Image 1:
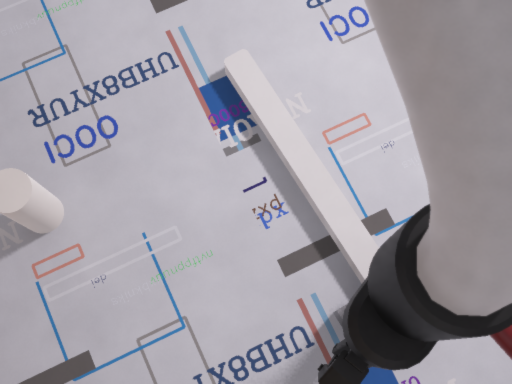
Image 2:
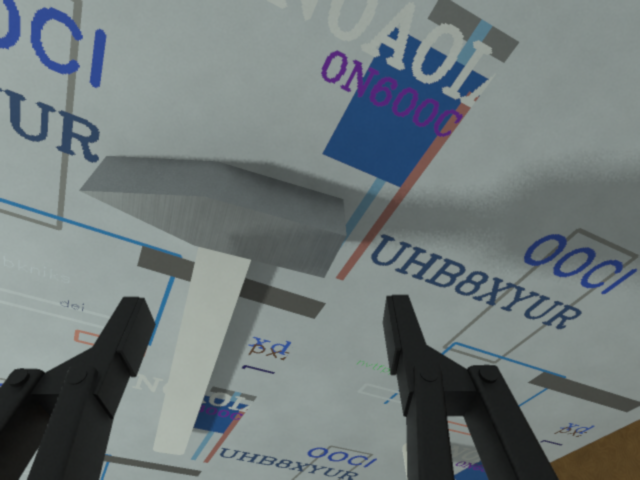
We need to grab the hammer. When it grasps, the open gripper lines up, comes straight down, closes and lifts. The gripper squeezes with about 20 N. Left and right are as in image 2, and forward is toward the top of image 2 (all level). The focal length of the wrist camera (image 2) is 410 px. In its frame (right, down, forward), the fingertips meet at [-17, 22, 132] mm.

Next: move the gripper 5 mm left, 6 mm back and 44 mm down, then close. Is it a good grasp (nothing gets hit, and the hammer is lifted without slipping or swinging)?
Yes.

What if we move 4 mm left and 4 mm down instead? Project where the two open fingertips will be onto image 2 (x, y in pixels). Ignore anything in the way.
[143, 300] and [371, 298]
